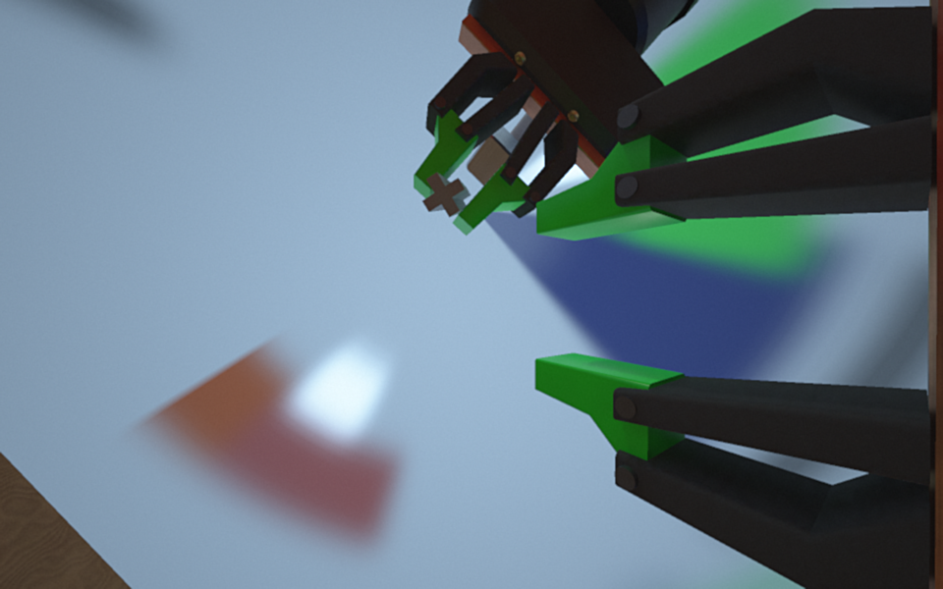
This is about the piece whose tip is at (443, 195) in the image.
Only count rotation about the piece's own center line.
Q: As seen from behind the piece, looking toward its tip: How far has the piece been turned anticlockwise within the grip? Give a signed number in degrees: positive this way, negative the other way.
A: 16.7
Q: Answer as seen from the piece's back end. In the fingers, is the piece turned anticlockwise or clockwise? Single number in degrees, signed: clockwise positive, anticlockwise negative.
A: -16.7
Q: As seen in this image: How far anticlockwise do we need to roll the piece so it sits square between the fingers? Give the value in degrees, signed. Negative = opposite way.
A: 16.7
